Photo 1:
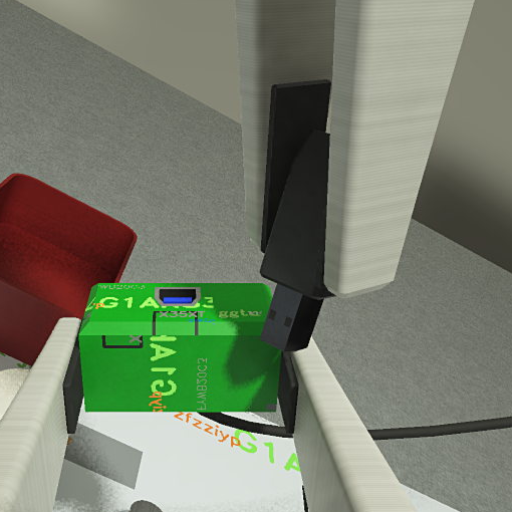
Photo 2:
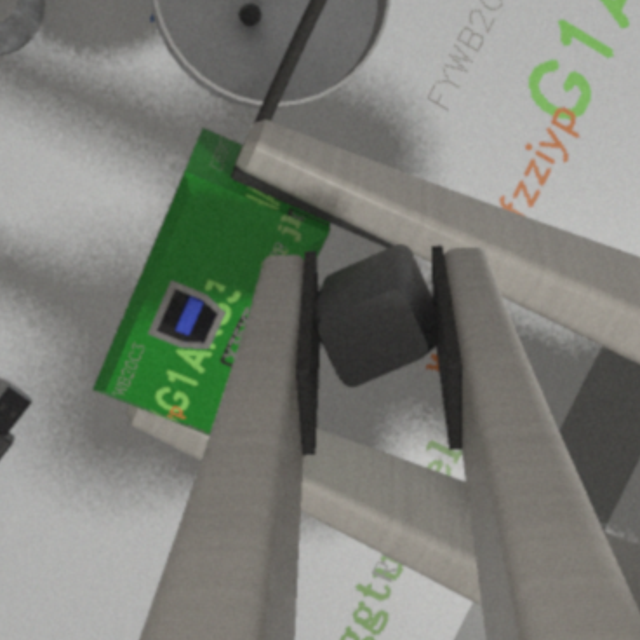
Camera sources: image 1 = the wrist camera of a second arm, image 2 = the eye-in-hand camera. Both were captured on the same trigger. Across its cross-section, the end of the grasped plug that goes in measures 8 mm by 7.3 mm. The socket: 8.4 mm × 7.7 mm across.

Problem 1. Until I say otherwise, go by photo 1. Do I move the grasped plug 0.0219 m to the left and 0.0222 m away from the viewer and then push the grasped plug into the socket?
No. Tilt the grasped plug's tail end 13° to the left and 10° toward the viewer, pivoting on its tip. Twist it 40° anticlockwise, as seen from its tail end. Then make that move, and push it straight in.
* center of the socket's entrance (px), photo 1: x=177, y=296
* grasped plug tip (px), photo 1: x=280, y=343
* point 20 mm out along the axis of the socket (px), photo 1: x=177, y=211
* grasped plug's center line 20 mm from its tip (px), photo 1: x=312, y=244
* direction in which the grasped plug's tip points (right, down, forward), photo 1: [-0.24, 0.91, 0.35]
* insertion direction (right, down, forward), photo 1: [0.00, 0.87, 0.49]
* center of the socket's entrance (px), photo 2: x=188, y=319
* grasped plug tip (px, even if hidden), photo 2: x=380, y=278
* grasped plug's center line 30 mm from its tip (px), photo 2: x=375, y=321
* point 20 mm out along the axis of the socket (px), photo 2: x=167, y=387
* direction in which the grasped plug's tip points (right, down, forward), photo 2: [0.07, -0.19, 0.98]
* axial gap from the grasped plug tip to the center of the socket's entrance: 0.0014 m
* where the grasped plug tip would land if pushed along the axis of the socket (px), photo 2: x=380, y=274
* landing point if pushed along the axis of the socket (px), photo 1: x=280, y=349
